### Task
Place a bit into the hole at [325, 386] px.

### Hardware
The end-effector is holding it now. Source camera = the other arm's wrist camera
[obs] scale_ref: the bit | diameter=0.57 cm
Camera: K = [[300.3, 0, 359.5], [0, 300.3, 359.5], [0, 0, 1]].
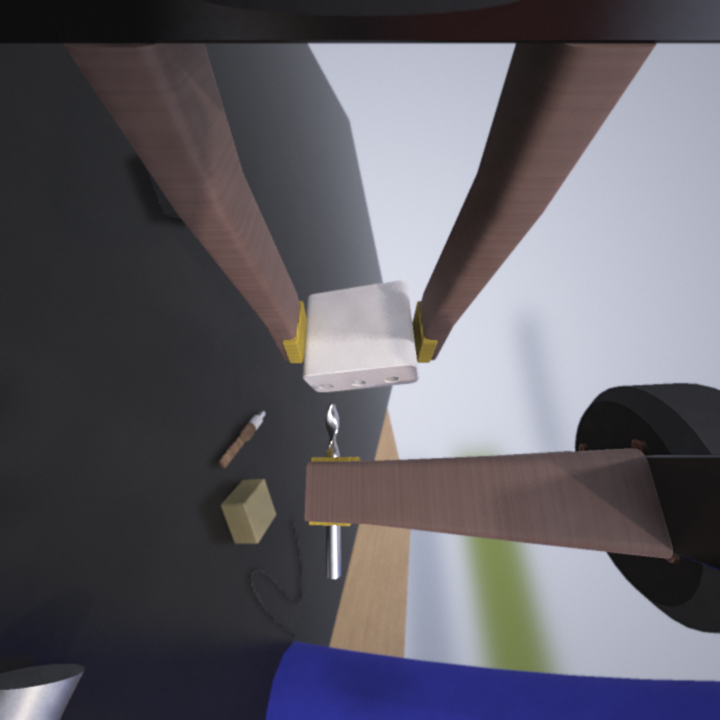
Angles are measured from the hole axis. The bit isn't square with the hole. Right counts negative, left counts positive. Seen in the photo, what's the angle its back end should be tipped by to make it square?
2°

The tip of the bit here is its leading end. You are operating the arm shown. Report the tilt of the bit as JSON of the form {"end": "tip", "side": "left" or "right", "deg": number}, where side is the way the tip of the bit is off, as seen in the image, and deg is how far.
{"end": "tip", "side": "left", "deg": 2}

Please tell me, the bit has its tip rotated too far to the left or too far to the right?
Too far to the left.

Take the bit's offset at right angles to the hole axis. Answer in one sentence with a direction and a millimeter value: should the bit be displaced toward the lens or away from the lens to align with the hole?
It should be displaced 11.2 mm away from the lens.

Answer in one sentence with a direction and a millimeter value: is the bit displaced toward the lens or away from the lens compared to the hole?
It is displaced 11.2 mm toward the lens.

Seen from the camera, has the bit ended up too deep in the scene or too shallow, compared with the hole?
Too shallow

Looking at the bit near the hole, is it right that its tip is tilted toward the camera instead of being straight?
Yes

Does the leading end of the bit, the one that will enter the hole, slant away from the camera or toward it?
toward

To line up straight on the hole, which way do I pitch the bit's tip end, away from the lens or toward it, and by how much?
Away from the lens, 17°

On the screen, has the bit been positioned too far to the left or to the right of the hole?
It has been positioned too far to the right.

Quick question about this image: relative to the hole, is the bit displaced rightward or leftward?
It's displaced rightward.
